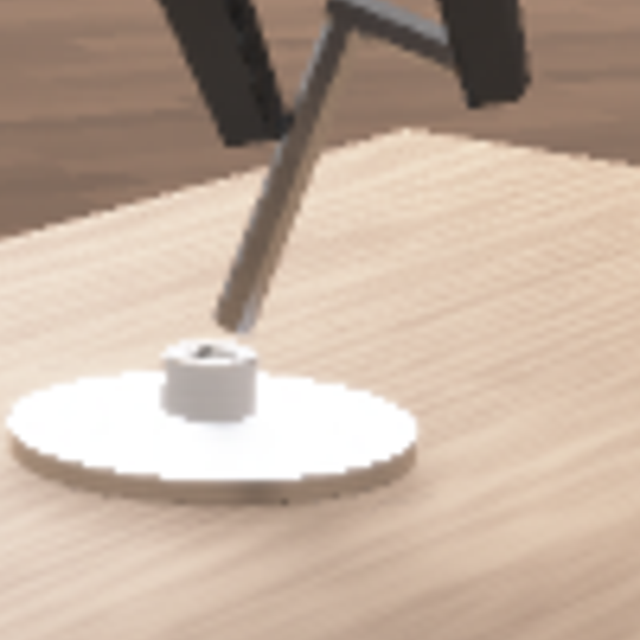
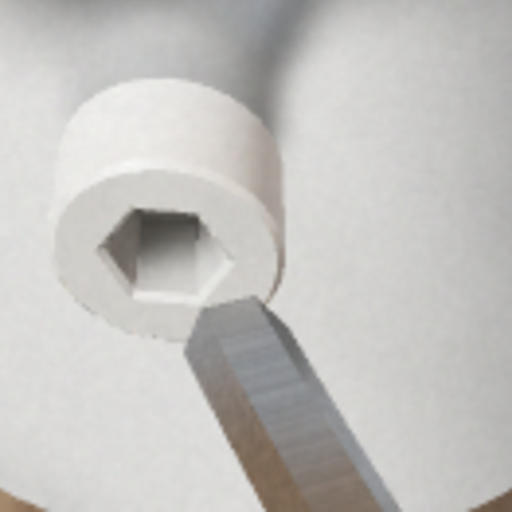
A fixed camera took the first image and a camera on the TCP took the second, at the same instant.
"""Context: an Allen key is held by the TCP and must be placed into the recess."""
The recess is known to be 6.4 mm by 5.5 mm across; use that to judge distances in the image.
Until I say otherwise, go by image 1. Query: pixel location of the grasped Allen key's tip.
(230, 328)
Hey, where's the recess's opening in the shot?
(210, 352)
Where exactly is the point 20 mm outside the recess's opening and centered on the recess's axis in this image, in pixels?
(215, 198)
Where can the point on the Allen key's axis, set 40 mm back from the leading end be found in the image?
(341, 38)
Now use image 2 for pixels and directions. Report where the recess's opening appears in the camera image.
(165, 257)
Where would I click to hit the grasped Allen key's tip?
(233, 335)
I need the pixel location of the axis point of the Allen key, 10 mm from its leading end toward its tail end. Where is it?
(298, 451)
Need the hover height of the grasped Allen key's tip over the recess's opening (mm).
4.0 mm
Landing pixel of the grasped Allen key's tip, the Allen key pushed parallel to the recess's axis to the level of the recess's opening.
(233, 286)
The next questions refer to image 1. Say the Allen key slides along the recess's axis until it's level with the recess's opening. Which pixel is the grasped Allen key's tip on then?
(229, 358)
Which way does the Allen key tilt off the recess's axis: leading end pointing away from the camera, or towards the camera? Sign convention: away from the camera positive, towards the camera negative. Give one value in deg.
+2
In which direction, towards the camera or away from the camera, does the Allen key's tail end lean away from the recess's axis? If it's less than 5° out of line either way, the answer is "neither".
neither
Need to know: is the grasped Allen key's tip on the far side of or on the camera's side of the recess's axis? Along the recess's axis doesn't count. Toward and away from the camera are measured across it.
Camera's side
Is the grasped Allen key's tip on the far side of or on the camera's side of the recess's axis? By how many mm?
Camera's side, 3.0 mm
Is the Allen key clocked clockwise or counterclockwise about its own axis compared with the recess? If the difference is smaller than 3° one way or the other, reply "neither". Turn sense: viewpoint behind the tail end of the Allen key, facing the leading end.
Counterclockwise
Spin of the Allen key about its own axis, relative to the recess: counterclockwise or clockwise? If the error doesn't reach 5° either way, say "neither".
Counterclockwise
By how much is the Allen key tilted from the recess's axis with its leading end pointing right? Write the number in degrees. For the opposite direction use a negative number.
-18
